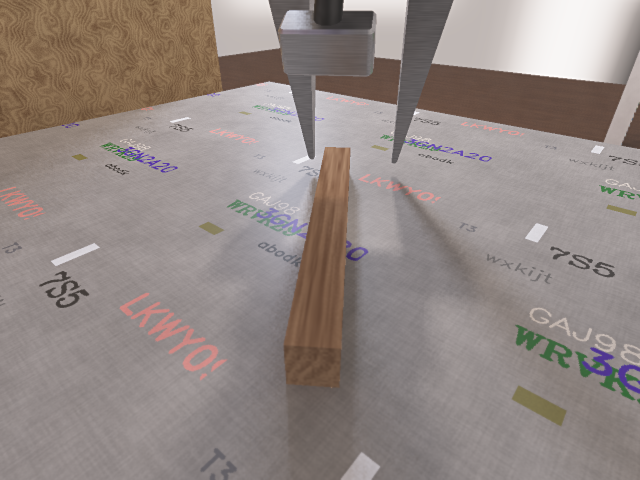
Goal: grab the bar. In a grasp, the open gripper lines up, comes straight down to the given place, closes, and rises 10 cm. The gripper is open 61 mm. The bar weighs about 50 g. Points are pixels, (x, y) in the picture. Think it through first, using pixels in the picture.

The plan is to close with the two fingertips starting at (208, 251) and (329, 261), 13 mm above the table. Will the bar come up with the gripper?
Way in: a finger hits the bar at (330, 243).
Answer: No
